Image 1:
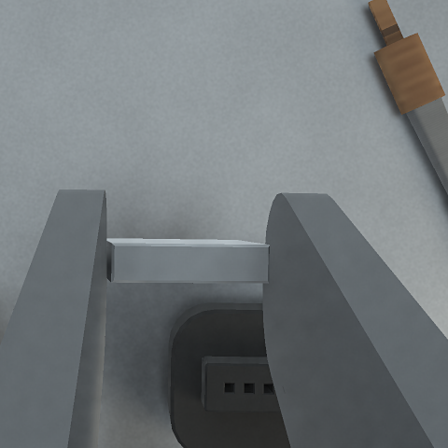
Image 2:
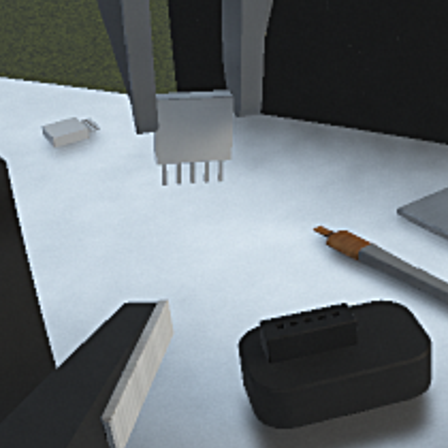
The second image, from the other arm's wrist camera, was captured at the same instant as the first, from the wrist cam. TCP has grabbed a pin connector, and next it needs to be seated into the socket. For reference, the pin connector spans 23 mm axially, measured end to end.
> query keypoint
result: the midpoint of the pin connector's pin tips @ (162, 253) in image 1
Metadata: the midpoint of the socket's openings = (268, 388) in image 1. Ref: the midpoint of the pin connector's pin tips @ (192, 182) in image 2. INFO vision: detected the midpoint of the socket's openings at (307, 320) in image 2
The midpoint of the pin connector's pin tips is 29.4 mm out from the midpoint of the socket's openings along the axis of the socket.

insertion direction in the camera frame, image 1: [0.00, 0.00, 1.00]
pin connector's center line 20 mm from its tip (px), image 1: (187, 262)
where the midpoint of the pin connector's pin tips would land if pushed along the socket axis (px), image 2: (206, 284)

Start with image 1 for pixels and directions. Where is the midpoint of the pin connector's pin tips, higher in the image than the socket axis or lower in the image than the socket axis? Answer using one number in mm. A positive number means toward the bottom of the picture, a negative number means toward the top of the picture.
-25.8

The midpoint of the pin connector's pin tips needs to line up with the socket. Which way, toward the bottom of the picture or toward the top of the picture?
down
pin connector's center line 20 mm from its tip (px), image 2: (193, 105)
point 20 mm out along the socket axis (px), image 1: (290, 417)

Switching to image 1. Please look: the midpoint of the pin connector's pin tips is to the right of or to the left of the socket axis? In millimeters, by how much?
left, 20.1 mm

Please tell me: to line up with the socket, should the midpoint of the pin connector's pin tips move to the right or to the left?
right

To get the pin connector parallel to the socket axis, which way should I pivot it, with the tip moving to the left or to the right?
right

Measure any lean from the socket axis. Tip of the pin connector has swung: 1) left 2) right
1
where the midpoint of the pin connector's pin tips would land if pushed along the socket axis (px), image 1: (156, 245)
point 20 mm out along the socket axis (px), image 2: (302, 248)

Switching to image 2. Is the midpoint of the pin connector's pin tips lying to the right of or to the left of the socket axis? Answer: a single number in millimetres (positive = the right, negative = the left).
-24.5

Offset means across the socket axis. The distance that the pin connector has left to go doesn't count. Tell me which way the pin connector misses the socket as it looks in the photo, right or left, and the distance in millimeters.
Left, 24.5 millimeters
